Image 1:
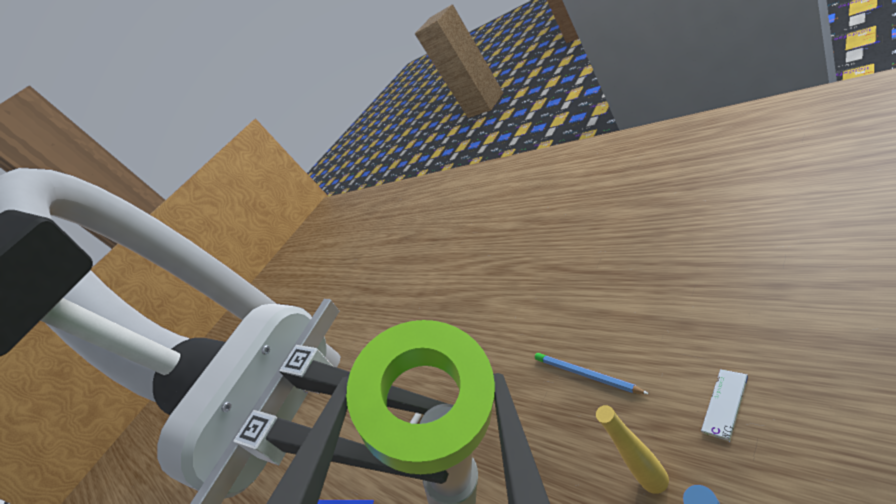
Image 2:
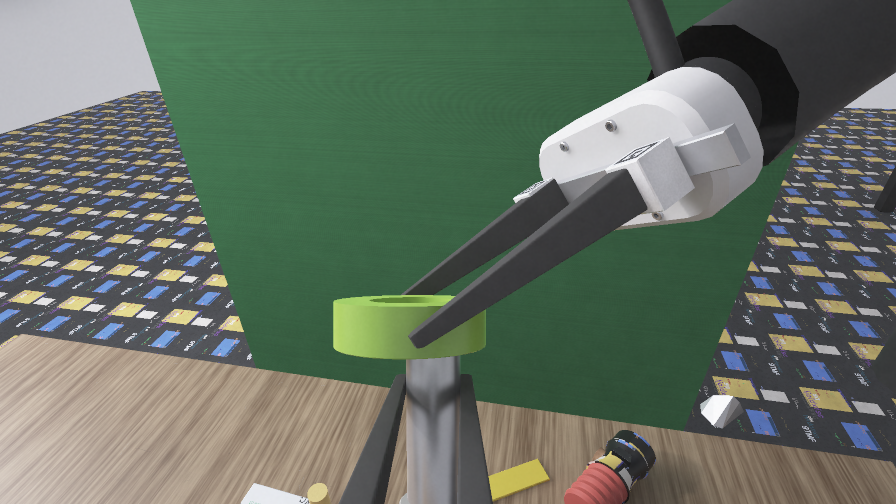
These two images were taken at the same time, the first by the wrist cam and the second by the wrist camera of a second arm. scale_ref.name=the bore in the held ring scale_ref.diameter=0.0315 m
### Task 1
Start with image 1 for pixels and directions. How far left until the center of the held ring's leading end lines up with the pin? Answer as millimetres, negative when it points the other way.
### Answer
-7.5

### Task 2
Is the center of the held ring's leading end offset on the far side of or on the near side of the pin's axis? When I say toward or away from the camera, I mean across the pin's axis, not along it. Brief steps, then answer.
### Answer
Image 1: leading end at (423, 400), pin at (445, 428)
Image 2: leading end at (410, 344), pin at (432, 340)
Let g be the gap along the axis, d the offset away from image 1's camera, and s the offset to the right in image 1
s ≈ -7.5 mm
In image 1 it looks 12.0 mm out along the axis: 0.33 g + 0.94 d + 0.05 s = 12.0
In image 2 it looks -1.2 mm out along the axis: 0.99 g - 0.07 d + 0.15 s = -1.2
Solving: g = 0.8 mm, d = 12.9 mm
Answer: far side

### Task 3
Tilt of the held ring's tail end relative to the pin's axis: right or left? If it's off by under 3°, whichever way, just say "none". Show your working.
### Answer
Leading end at (423, 400)
10 mm back along its center line: (421, 390)
If it were straight, that would be at (421, 390)
The difference has a component of 0.1 px left
At about 2.48 px/mm, that's 0.1 / 2.48 = 0.0 mm
Its tail end leans asin(0.0 / 10) = 0° that way
Answer: none

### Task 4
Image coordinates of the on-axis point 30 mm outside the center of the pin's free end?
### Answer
(443, 399)

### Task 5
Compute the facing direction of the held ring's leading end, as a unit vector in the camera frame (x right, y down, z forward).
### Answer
[0.04, 0.63, 0.77]

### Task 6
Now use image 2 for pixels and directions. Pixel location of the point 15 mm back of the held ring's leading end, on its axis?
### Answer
(410, 305)

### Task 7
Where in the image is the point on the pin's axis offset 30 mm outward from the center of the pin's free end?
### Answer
(432, 268)

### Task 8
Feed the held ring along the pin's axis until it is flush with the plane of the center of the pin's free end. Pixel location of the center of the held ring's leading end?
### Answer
(410, 346)

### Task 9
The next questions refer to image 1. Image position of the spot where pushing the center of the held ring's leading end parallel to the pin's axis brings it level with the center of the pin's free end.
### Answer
(423, 401)
